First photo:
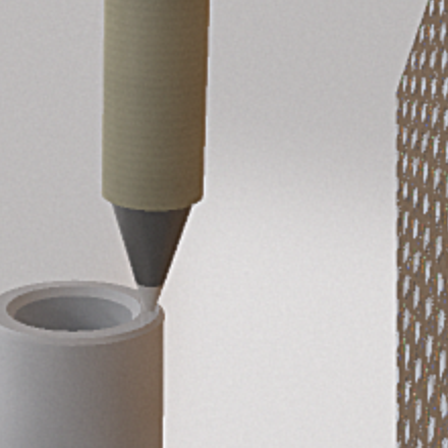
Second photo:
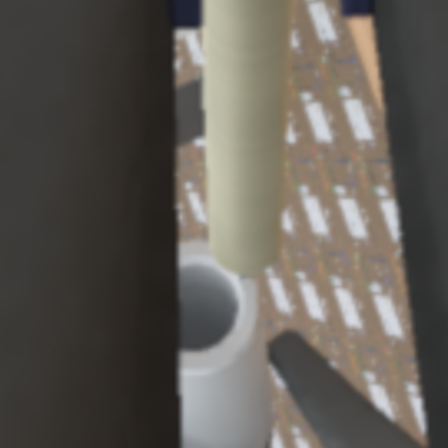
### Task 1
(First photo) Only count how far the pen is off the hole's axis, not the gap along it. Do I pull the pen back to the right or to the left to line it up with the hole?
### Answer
left

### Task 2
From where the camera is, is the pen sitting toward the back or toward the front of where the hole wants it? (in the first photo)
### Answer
front

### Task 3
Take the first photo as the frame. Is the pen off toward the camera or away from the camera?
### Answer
toward the camera

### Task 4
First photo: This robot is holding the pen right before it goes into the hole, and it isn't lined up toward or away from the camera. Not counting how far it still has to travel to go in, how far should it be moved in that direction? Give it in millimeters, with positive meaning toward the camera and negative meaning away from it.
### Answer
-1 mm

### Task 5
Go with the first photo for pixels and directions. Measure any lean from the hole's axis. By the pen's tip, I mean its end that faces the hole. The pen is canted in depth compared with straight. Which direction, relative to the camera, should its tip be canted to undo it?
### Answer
Toward the camera
